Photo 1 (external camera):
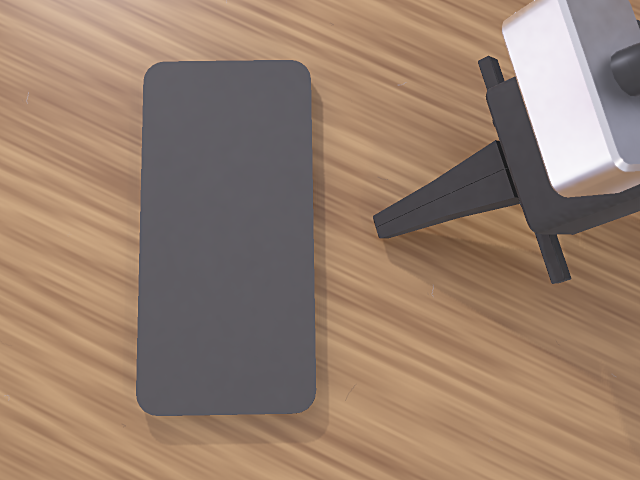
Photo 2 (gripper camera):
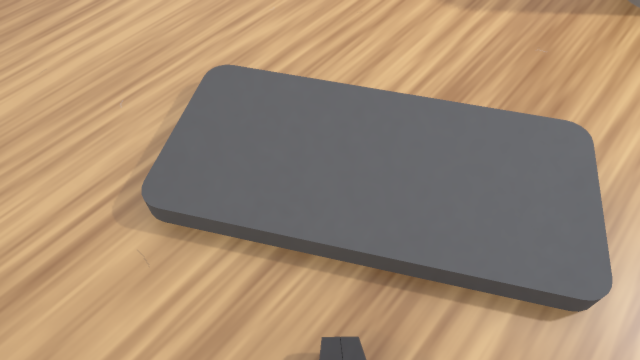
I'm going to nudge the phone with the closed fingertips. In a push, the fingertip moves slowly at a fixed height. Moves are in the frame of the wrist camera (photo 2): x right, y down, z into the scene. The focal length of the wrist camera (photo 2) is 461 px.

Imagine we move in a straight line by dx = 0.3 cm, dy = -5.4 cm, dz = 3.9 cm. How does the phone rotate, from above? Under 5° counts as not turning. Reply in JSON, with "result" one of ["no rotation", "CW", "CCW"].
{"result": "CW"}
